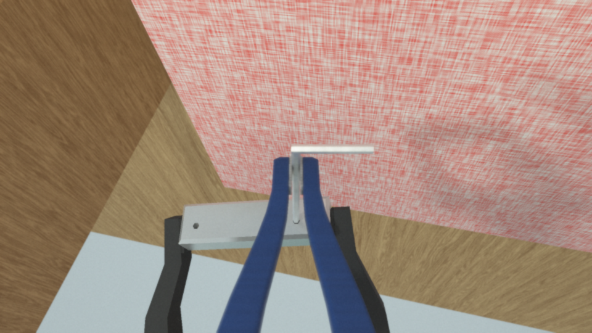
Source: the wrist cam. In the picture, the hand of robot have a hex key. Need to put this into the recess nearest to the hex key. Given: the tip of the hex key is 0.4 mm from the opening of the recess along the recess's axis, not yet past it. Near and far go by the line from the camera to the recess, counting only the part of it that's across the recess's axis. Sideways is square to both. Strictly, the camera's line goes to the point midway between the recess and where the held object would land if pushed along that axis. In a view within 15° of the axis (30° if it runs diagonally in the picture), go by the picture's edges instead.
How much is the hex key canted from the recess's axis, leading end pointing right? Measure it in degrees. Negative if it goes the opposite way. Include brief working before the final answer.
Leading end at [295, 220]
50 mm back along its center line: [295, 181]
If it were straight, that would be at [277, 182]
The difference has a component of 17.1 px right
At about 2.4 px/mm, that's 17.1 / 2.4 = 7.1 mm
Its rear end leans asin(7.1 / 50) = 8° that way, so its leading end points left
=> -8
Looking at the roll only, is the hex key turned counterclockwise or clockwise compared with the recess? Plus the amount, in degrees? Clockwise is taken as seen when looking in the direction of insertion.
Hard to tell from this view: probably between 19° clockwise and 21° counterclockwise. I'd look again from closer, or from another side.
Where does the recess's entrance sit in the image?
[296, 220]
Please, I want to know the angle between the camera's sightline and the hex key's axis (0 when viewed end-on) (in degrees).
19°
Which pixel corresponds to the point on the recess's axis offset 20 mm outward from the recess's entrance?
[289, 207]
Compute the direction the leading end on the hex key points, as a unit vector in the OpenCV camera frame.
[0.00, 0.45, 0.89]
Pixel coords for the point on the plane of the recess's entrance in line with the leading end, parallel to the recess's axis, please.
[296, 220]
